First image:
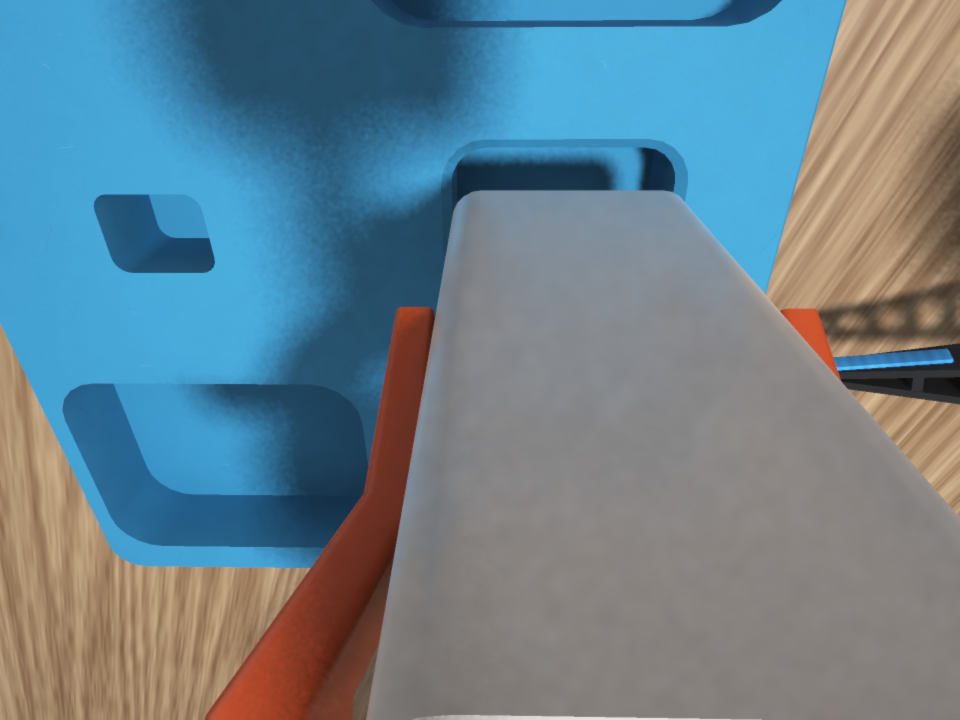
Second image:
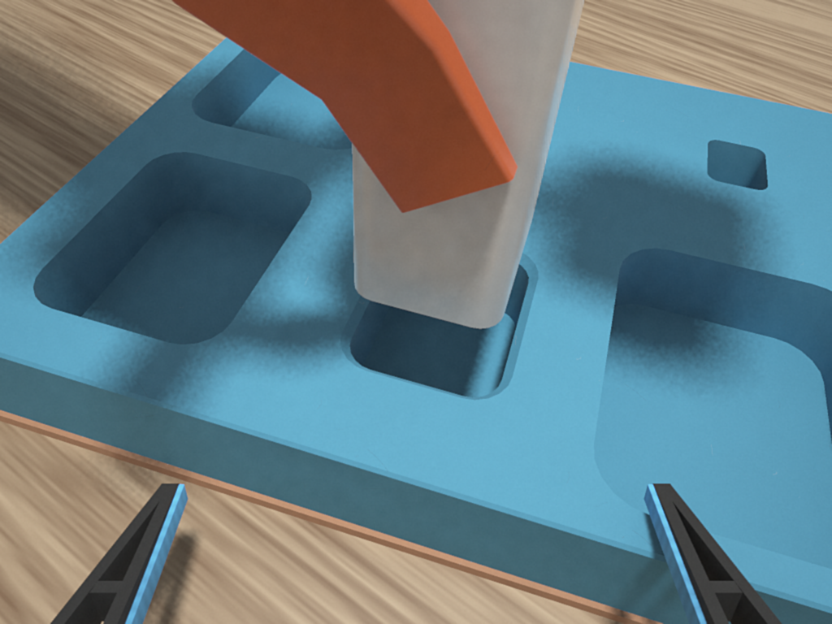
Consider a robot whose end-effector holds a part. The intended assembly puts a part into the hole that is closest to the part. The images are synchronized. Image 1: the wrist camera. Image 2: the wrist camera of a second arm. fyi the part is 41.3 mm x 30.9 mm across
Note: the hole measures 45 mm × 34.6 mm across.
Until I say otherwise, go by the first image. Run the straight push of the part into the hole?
Yes. It's lined up and straight, so slide it straight in.
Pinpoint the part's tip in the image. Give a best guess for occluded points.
[565, 271]
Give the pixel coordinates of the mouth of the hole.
[560, 235]
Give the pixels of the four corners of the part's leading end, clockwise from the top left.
[456, 193], [686, 193], [660, 340], [460, 339]
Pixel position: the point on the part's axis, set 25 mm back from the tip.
[581, 339]
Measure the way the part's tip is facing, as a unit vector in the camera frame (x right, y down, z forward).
[0.02, -0.53, 0.85]
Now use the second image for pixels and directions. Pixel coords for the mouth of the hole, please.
[444, 303]
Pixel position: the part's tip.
[448, 249]
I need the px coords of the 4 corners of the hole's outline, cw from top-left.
[403, 226], [535, 259], [496, 399], [340, 355]
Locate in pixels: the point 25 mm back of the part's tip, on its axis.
[460, 151]
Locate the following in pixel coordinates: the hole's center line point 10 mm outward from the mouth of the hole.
[448, 273]
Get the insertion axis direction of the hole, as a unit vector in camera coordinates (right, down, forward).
[-0.06, 0.67, 0.74]
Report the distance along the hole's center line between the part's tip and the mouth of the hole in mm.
16.3 mm
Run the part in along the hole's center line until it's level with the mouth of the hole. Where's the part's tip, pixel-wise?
[441, 300]
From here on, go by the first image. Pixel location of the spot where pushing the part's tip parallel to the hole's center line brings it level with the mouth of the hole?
[557, 239]
